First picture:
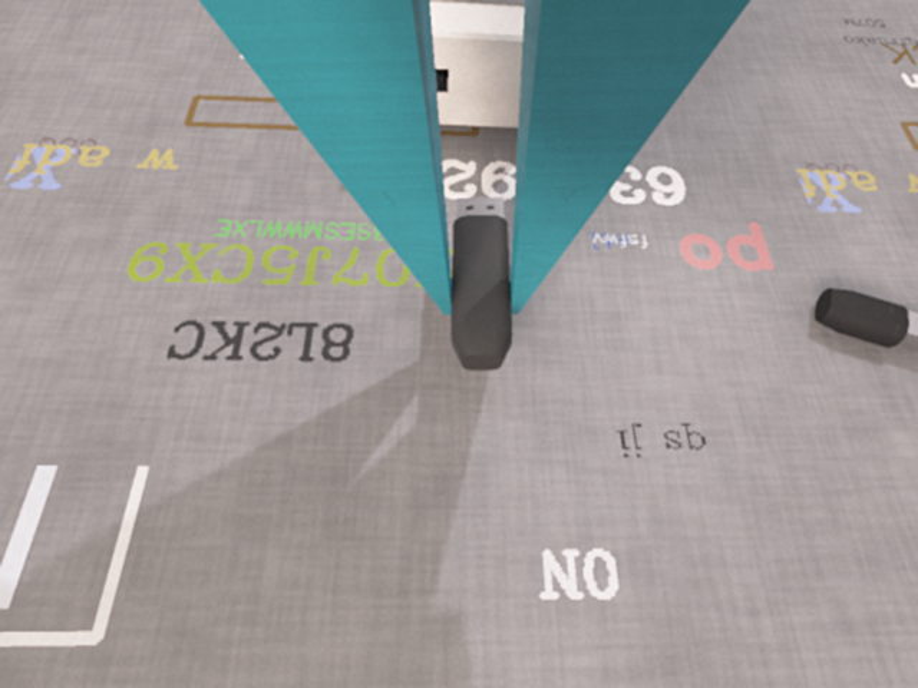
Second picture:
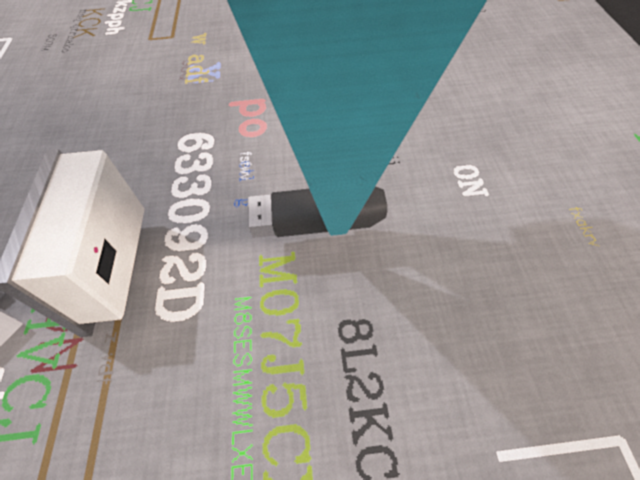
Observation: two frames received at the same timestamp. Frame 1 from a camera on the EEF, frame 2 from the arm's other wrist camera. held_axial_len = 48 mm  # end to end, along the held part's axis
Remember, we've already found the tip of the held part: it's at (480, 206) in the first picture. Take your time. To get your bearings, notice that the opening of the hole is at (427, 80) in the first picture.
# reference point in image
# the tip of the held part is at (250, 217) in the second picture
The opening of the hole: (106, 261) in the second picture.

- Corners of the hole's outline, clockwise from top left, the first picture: (405, 66), (448, 69), (448, 92), (406, 90)
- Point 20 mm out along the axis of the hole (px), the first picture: (424, 125)
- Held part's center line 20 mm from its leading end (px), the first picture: (480, 265)
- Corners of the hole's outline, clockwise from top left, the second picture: (104, 237), (116, 250), (109, 285), (95, 273)
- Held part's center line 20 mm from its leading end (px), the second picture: (306, 211)
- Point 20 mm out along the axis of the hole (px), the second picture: (170, 254)
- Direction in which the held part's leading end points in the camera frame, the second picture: [-0.99, 0.10, -0.02]
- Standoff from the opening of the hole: 44 mm
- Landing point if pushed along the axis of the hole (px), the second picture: (124, 230)
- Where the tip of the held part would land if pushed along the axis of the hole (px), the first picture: (479, 98)
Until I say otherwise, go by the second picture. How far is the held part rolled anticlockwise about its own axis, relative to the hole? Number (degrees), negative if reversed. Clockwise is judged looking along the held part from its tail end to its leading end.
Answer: 5
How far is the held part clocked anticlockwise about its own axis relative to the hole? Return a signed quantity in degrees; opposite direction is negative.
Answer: 5
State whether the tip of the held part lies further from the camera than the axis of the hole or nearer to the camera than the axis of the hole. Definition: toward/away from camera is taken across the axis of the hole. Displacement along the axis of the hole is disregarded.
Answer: Further
